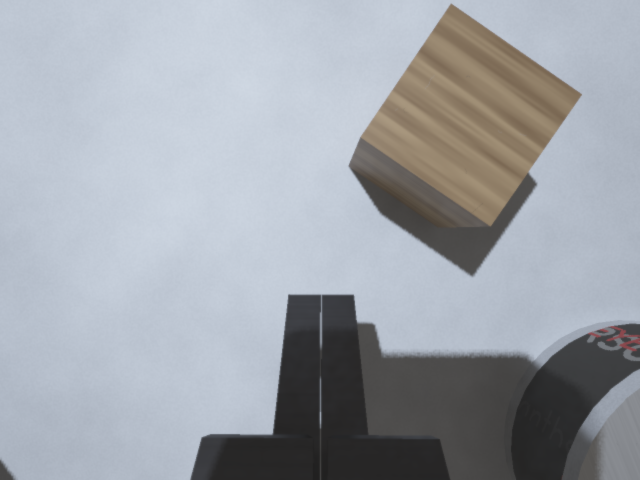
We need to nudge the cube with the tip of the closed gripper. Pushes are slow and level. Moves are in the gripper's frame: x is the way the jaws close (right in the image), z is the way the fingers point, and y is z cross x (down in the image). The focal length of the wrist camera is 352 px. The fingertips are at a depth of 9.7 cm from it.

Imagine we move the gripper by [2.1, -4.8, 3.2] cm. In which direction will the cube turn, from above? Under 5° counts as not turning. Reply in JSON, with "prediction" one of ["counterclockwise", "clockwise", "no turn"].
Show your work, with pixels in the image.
The push goes from [321, 321] to [400, 112].
In the image, it goes mostly up.
The center of mass is at [443, 136]. Projected to the push's height, it's at [455, 127].
The push's line passes left of the center of mass.
Pushing up, left of the center of mass, turns it clockwise.
Answer: {"prediction": "clockwise"}

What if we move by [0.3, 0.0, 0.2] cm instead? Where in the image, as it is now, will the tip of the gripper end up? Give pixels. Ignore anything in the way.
[333, 315]

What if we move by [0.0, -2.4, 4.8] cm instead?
[321, 167]

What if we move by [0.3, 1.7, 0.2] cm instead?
[330, 353]

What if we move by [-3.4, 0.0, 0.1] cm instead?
[197, 319]

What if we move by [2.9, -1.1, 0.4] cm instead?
[428, 283]

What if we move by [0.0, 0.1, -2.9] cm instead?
[322, 429]
